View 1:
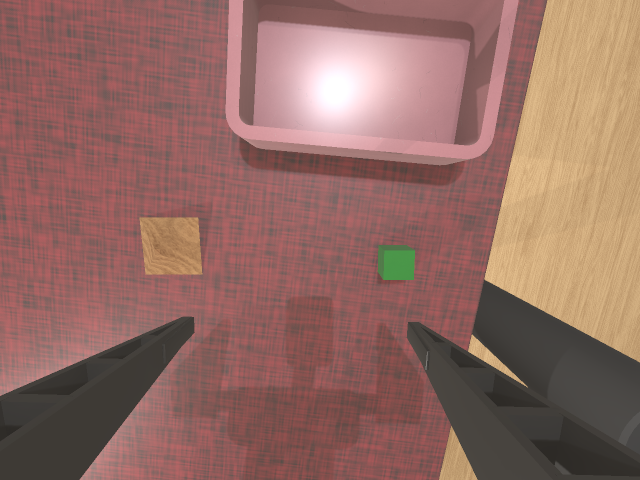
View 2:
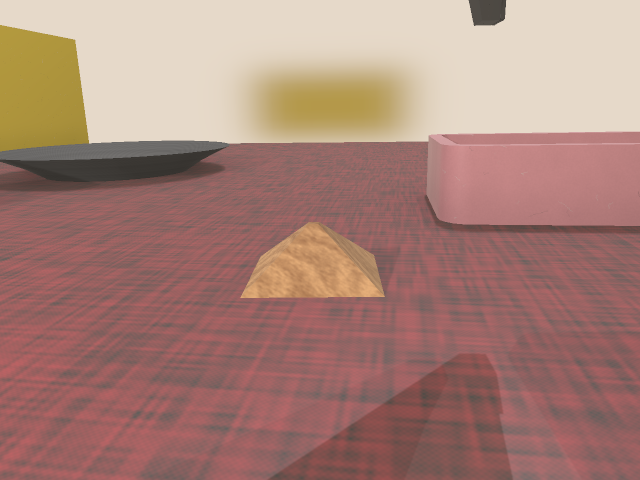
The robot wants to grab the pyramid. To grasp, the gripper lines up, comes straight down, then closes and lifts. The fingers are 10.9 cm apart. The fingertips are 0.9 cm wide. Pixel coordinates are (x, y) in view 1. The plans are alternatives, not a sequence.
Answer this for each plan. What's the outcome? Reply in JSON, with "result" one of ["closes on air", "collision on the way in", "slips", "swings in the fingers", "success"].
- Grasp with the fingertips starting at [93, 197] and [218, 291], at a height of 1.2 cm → {"result": "slips"}
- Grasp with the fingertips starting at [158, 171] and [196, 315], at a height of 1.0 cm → {"result": "slips"}
